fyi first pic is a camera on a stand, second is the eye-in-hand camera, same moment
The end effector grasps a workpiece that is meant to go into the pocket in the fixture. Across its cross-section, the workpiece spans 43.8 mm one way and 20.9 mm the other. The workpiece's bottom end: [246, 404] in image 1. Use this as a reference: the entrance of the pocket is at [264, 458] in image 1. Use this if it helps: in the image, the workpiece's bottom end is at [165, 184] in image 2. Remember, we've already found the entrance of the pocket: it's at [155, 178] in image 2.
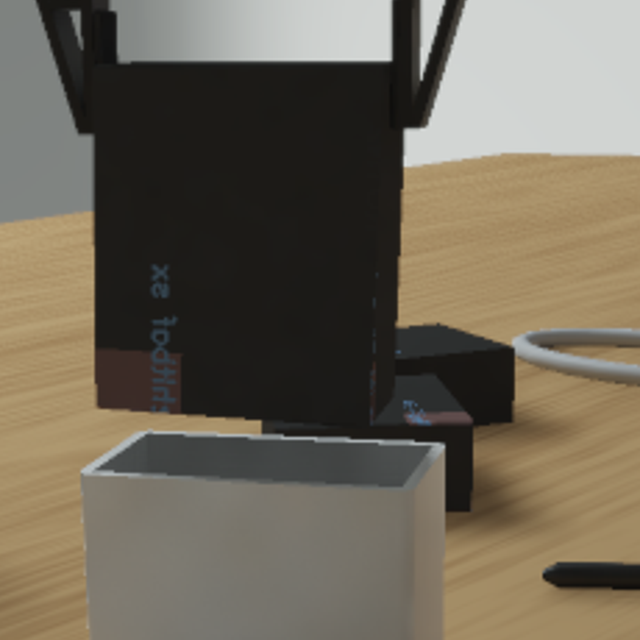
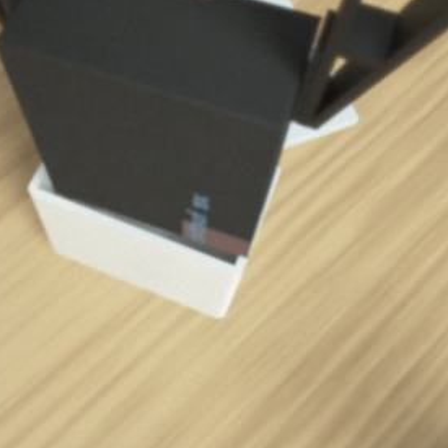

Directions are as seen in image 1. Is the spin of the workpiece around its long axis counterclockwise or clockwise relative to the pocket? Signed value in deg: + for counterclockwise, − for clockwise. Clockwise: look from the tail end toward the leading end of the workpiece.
2
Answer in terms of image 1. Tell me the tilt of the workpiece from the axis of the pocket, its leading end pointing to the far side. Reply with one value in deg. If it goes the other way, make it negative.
0
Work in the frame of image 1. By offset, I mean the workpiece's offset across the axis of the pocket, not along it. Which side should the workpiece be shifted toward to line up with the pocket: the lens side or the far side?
the lens side
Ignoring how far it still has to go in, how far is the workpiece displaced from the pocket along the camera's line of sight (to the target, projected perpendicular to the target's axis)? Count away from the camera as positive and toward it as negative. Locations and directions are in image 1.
+5 mm
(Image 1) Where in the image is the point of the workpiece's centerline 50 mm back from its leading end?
[251, 83]
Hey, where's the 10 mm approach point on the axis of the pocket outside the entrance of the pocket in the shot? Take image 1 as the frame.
[263, 396]
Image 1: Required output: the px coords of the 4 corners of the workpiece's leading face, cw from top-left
[99, 408], [138, 383], [390, 400], [367, 428]
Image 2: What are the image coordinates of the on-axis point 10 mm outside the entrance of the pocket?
[155, 159]
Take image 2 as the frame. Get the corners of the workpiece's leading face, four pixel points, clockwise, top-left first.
[94, 119], [272, 176], [245, 256], [58, 192]
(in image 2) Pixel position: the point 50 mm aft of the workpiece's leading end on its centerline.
[159, 40]
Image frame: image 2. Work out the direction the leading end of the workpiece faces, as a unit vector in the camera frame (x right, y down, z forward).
[0.02, 0.44, 0.90]
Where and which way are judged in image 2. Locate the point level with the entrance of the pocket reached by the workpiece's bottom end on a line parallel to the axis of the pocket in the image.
[165, 198]
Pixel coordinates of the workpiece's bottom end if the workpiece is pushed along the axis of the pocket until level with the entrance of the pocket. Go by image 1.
[247, 451]
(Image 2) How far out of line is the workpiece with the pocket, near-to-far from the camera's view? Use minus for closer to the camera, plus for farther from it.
-5 mm
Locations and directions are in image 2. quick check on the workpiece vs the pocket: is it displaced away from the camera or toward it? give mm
toward the camera, 5 mm
